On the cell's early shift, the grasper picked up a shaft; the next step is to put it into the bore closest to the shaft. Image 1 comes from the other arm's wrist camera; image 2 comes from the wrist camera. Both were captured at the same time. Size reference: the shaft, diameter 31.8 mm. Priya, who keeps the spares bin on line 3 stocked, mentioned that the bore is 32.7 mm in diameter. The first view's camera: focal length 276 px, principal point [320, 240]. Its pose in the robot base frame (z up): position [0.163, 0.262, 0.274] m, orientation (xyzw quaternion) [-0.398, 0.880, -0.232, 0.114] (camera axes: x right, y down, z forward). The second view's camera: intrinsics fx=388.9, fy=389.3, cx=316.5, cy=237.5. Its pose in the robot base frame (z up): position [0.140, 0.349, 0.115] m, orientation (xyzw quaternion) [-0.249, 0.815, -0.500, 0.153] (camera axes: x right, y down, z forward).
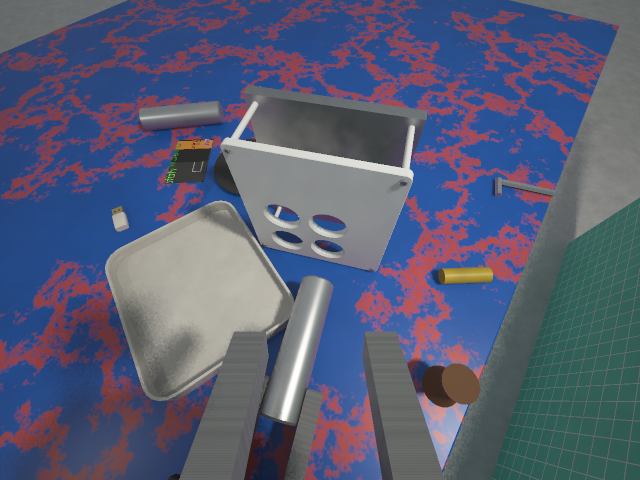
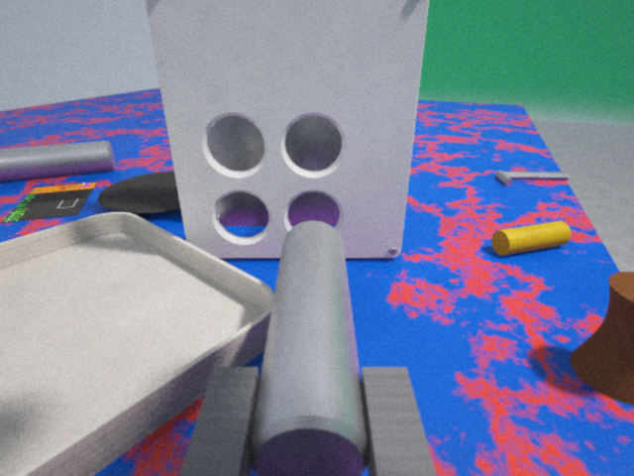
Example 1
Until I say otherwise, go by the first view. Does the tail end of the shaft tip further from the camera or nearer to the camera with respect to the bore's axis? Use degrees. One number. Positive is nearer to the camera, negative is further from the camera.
0
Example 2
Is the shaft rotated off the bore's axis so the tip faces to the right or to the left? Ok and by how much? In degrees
0°
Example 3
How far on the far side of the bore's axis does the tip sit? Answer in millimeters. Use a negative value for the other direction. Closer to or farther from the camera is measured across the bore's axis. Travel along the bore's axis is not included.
-0.2
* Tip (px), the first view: [318, 281]
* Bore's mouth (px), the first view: [327, 249]
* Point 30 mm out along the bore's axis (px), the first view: [320, 275]
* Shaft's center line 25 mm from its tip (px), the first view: [311, 305]
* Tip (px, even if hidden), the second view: [313, 246]
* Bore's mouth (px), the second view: [313, 218]
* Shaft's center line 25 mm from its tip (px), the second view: [312, 271]
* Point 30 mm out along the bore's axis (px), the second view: [313, 240]
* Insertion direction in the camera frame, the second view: [0.00, -0.45, 0.89]
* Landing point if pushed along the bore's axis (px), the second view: [313, 217]
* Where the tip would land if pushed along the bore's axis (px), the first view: [327, 249]
